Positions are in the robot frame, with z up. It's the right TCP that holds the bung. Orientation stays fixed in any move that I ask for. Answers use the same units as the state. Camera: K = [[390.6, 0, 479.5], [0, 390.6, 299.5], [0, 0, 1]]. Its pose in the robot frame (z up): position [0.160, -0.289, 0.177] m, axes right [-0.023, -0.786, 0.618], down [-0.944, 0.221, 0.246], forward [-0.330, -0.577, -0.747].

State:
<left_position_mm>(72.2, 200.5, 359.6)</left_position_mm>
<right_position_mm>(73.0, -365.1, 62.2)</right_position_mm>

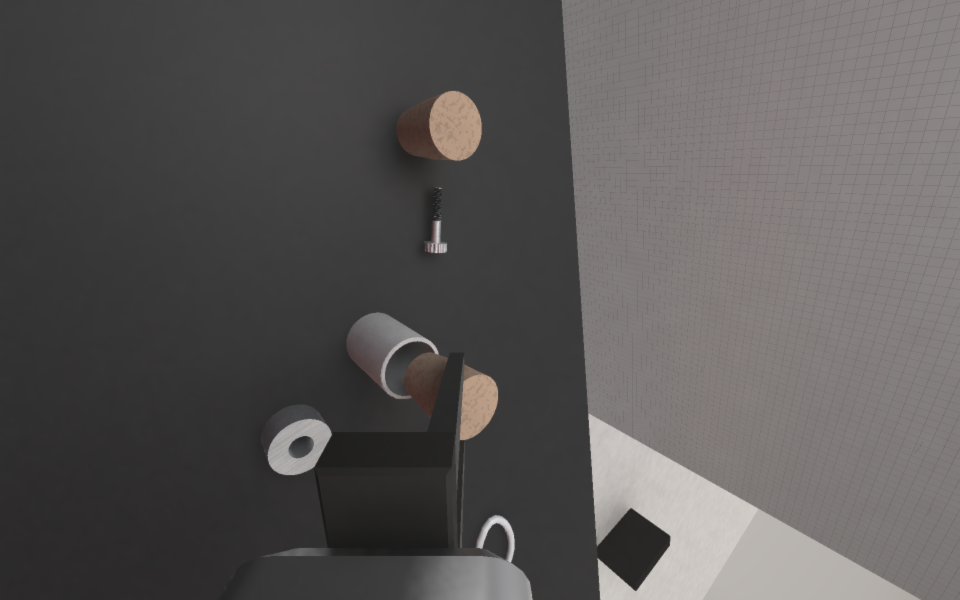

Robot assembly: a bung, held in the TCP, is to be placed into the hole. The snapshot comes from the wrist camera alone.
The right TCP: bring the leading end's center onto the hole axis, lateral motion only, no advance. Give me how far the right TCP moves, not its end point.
(3.9, 4.8, 0.0)
